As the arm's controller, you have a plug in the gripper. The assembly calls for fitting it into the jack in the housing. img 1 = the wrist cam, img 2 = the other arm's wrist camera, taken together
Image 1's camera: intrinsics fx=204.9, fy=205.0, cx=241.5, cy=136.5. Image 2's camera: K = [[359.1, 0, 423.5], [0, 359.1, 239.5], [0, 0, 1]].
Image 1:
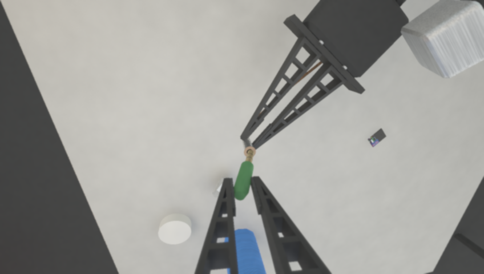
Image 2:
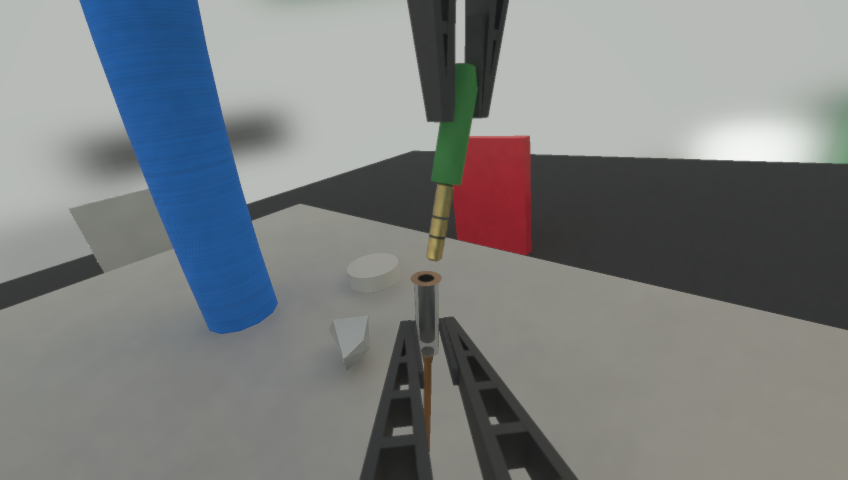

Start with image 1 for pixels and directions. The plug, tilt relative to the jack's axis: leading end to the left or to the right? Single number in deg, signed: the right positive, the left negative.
14

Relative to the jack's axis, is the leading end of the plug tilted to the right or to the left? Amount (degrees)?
14 degrees right

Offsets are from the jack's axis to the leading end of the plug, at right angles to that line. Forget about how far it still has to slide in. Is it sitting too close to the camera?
Yes
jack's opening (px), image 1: [249, 152]
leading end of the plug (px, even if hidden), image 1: [251, 152]
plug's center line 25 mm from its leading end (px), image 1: [247, 164]
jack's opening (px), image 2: [426, 278]
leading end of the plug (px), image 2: [433, 259]
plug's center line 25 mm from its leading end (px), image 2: [443, 196]
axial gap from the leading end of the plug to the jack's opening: 9.7 mm
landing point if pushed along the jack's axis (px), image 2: [433, 281]
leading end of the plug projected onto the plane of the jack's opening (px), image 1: [249, 148]
